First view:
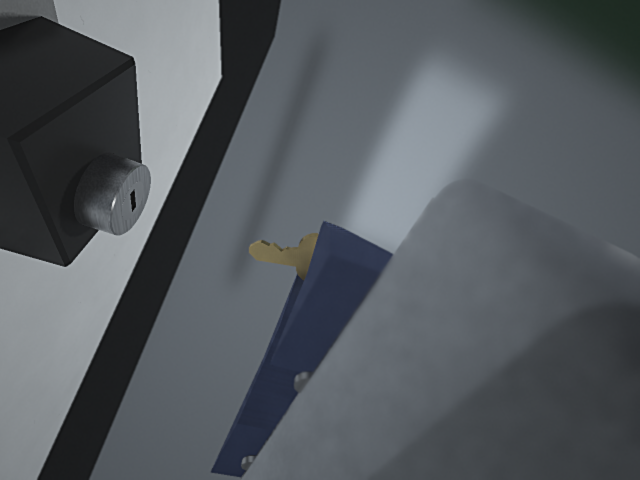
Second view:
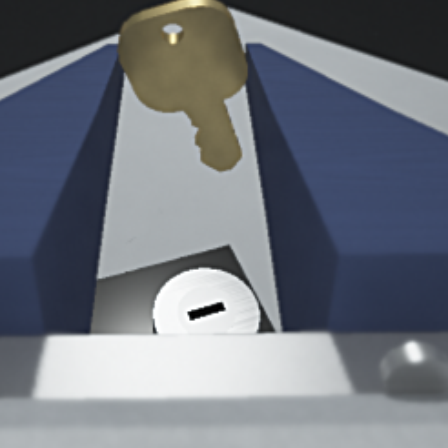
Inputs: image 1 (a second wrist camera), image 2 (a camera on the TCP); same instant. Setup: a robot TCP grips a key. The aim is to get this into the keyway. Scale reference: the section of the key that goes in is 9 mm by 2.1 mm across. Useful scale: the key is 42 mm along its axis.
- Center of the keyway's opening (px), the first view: (133, 200)
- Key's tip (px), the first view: (250, 248)
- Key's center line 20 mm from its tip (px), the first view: (298, 256)
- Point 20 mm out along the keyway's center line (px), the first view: (188, 219)
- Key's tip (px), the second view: (225, 167)
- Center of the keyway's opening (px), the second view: (206, 311)
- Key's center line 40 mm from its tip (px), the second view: (167, 17)
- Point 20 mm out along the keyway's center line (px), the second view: (207, 252)
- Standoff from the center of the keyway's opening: 45.1 mm
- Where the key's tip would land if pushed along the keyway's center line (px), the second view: (220, 310)
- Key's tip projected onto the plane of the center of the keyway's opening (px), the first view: (132, 208)

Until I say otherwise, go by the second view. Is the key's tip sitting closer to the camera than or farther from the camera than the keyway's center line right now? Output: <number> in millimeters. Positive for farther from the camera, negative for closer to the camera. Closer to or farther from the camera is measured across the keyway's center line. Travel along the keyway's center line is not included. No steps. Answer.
+0.4

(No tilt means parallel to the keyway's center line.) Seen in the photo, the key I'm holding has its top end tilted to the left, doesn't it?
Yes

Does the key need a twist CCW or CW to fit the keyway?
It needs an 18° twist CCW.

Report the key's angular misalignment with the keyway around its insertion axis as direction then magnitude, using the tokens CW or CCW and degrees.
CW 18

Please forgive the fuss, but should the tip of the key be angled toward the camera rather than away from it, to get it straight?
Yes

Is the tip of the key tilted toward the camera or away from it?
away
